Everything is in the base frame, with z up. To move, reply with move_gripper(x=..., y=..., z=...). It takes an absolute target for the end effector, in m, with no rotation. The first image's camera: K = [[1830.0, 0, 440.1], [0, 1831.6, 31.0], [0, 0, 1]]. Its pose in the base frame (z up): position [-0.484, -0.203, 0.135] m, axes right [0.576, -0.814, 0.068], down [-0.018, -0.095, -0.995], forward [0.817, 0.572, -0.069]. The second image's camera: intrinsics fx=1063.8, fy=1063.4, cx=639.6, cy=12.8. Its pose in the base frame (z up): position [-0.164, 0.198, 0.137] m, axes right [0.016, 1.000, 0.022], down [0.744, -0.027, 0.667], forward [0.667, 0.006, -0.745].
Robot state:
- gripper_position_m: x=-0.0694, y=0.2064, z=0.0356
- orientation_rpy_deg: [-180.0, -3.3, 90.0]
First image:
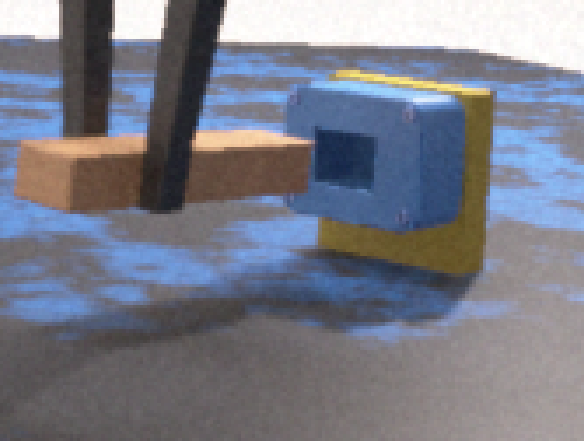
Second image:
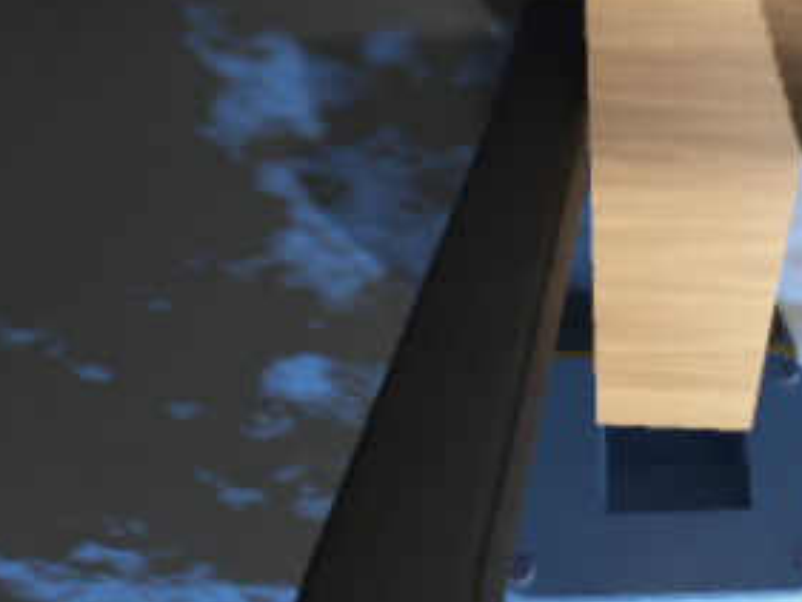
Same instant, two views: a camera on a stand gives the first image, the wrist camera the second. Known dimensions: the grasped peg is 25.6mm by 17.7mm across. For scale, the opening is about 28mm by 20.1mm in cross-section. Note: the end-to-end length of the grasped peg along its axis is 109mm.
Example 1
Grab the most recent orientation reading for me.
[-180.0, -3.3, 90.0]

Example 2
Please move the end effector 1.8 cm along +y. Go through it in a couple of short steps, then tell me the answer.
Now at x=-0.0694, y=0.2064, z=0.0356
Move by x=0.0000, y=0.0180, z=0.0000
x: -0.0694 + 0.0000 = -0.0694
y: 0.2064 + 0.0180 = 0.2244
z: 0.0356 + 0.0000 = 0.0356
=> move_gripper(x=-0.0694, y=0.2244, z=0.0356)
